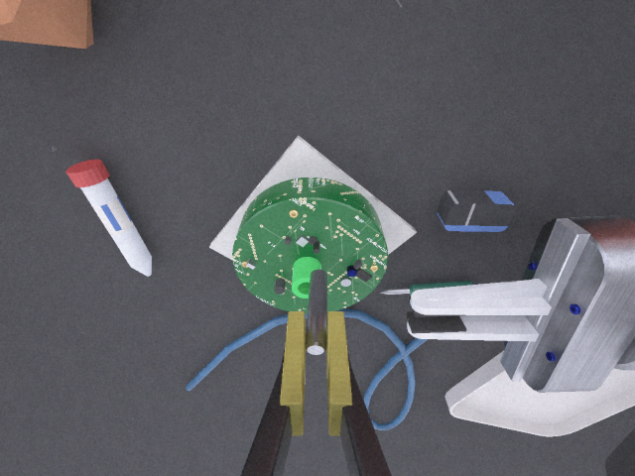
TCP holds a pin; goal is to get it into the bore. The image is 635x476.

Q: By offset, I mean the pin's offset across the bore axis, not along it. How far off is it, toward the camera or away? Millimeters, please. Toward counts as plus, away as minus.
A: +22.0 mm

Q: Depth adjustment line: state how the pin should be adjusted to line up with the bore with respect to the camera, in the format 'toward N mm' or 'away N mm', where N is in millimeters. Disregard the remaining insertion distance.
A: away 22.0 mm

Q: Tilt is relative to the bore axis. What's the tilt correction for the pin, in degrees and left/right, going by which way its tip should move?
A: 2° left

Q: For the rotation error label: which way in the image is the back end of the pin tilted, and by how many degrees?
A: Left, 2°

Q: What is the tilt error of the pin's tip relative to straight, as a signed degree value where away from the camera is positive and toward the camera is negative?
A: -2°

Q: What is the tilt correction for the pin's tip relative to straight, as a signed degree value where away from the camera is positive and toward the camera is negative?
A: +2°

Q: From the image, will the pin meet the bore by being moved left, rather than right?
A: Yes

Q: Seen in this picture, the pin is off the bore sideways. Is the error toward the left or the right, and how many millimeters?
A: Toward the right, 6.0 mm
